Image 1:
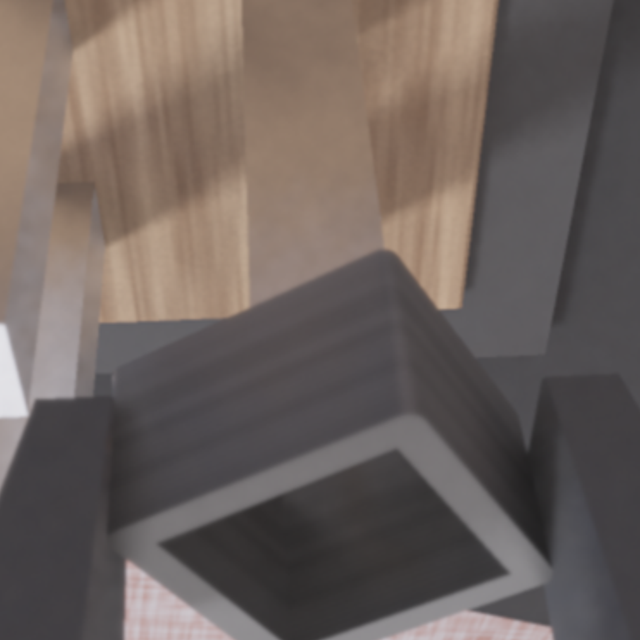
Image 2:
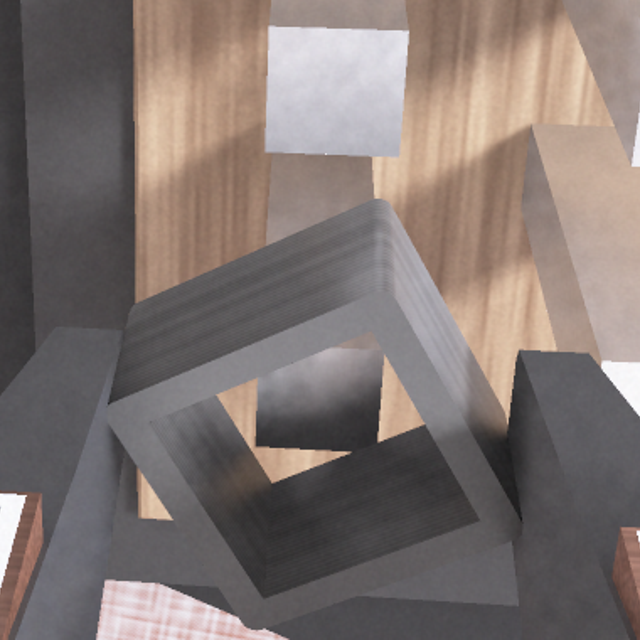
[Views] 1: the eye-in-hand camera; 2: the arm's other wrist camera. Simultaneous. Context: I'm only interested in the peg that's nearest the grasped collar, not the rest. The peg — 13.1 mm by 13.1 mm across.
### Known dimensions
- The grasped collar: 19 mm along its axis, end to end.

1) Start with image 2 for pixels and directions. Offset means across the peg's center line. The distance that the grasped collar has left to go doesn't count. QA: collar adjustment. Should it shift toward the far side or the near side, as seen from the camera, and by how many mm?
Far side, 4.8 mm
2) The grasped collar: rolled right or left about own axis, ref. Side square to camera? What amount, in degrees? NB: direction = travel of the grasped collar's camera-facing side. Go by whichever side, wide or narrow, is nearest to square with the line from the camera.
left, 28.8°
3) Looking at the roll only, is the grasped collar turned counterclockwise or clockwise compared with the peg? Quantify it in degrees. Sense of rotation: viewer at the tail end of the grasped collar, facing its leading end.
counterclockwise, 29.6°
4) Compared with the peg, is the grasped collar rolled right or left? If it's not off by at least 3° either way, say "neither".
left
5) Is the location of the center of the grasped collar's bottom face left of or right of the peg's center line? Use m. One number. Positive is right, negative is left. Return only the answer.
0.0000
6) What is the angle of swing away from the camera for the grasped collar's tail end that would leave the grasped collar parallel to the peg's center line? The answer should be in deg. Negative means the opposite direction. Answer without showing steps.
+0.2
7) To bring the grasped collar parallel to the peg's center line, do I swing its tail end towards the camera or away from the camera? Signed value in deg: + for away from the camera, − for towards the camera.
+0.2
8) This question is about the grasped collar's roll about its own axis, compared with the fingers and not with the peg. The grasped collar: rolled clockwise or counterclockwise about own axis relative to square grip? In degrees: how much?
counterclockwise, 29.6°
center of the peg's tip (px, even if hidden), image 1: (321, 359)
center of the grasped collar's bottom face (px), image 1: (323, 395)
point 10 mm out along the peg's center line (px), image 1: (327, 442)
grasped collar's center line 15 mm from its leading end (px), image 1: (336, 524)
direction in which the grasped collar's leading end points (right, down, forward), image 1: [-0.08, -0.72, 0.69]
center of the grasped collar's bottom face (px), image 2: (318, 363)
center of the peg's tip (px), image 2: (318, 399)
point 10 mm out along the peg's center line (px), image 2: (318, 456)
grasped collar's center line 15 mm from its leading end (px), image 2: (315, 448)
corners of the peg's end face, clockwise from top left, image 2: (258, 344), (384, 350), (376, 453), (255, 446)
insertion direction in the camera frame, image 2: [0.09, -0.44, 0.89]
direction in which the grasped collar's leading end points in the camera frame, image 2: [0.11, -0.44, 0.89]
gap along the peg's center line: 0.0005 m
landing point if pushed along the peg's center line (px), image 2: (318, 361)
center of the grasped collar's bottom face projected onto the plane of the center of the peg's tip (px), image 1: (323, 391)
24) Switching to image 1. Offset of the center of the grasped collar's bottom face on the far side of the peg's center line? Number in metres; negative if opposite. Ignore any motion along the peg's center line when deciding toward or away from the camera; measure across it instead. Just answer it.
+0.0048
